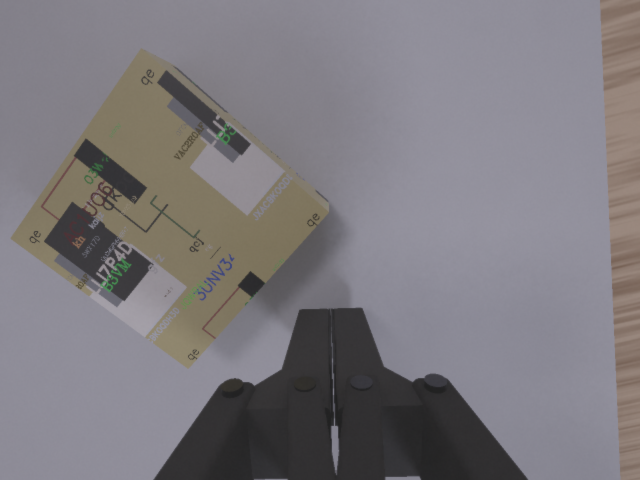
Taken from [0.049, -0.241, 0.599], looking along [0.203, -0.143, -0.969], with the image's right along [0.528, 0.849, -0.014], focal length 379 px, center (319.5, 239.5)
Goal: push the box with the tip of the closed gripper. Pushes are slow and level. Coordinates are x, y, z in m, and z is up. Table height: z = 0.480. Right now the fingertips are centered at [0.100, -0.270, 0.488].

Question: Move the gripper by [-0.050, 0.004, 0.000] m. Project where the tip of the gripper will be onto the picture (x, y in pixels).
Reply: [254, 196]

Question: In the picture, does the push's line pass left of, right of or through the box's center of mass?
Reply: Right of it

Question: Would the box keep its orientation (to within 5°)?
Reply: No

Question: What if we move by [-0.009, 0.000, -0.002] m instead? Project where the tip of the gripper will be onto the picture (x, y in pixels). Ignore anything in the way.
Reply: [317, 309]

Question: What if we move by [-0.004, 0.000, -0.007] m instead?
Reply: [326, 313]

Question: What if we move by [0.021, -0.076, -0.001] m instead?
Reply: [183, 474]
